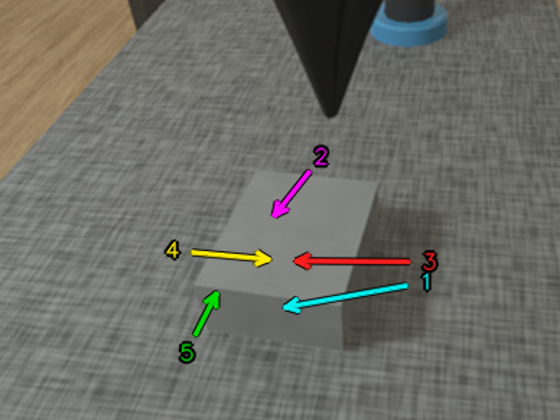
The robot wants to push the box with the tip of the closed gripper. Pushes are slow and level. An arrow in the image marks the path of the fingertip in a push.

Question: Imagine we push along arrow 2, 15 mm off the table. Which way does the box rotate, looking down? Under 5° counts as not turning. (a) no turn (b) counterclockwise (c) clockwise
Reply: b
